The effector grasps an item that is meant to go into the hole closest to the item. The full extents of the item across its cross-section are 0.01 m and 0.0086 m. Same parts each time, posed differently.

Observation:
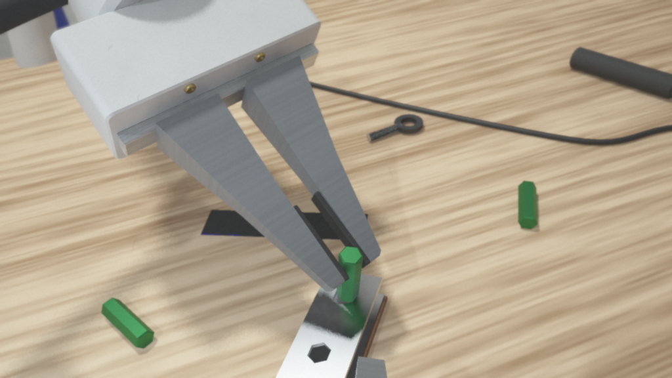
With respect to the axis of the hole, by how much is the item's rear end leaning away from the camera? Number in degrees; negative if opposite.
-12
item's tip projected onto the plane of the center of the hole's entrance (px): (347, 295)

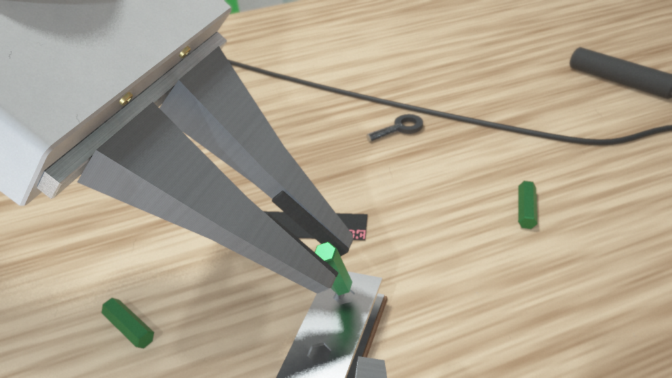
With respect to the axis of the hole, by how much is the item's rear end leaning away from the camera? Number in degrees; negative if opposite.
-14
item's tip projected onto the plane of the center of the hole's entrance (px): (344, 295)
